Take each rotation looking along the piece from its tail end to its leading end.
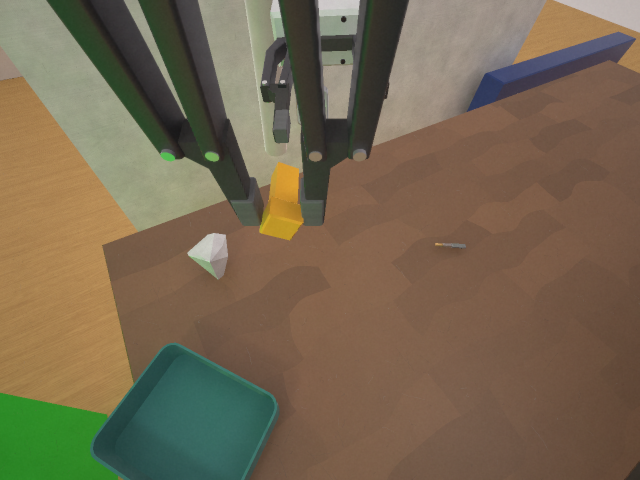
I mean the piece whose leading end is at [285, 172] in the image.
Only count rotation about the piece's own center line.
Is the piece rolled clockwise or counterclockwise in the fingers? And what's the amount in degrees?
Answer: 25 degrees clockwise
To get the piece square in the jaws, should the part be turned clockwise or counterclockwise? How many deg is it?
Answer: 25 degrees counterclockwise
